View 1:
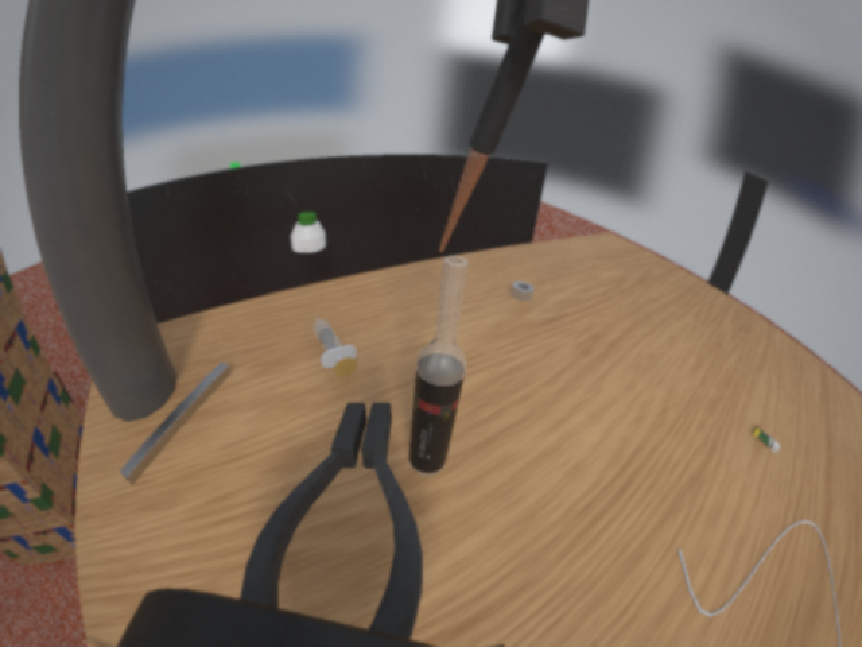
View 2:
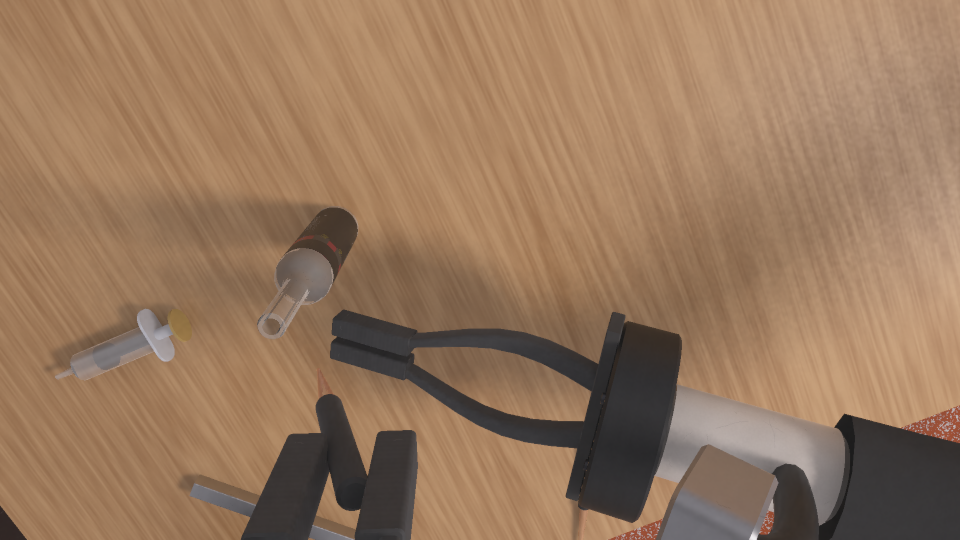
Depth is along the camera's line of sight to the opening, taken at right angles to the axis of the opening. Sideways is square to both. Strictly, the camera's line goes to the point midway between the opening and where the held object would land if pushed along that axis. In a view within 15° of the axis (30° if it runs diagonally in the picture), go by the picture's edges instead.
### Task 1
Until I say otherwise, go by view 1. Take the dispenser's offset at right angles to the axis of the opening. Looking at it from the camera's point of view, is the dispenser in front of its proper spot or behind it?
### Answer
front
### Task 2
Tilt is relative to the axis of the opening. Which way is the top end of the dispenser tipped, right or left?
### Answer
It's tipped right.
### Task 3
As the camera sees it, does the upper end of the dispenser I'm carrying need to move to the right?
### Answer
No
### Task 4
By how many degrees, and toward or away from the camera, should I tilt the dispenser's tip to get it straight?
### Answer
13 degrees, toward the camera.
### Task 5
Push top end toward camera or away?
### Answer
away
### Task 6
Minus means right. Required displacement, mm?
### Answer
-6.2 mm
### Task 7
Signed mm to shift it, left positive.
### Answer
-6.2 mm
